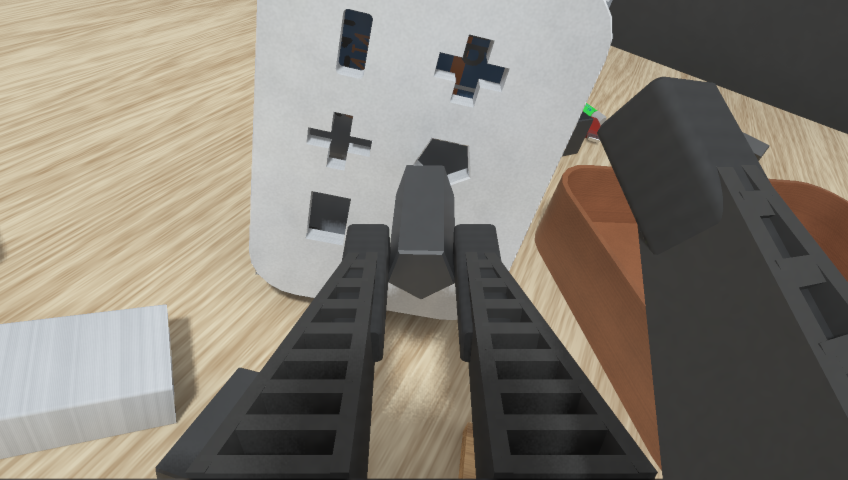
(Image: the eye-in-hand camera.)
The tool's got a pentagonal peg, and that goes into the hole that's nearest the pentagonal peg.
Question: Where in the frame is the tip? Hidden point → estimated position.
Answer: [425, 185]
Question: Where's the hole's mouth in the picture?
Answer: [443, 164]
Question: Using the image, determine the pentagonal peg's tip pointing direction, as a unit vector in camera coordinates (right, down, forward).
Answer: [0.03, -0.64, 0.77]
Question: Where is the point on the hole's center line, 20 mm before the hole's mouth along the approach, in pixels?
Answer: [444, 206]
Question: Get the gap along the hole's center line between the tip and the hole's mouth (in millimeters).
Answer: 9.3
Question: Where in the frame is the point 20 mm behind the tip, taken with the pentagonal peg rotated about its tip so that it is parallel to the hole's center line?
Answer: [423, 232]
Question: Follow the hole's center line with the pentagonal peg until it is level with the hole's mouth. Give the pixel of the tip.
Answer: [425, 167]
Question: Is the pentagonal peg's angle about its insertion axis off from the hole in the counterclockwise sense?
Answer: Yes.
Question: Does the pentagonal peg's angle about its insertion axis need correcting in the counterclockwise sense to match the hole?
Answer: No.
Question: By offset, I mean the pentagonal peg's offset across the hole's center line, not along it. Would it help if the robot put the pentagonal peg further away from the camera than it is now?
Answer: No
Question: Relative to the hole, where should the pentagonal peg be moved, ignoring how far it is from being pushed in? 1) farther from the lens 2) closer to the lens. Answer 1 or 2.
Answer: 2
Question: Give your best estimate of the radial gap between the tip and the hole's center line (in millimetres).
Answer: 5.3
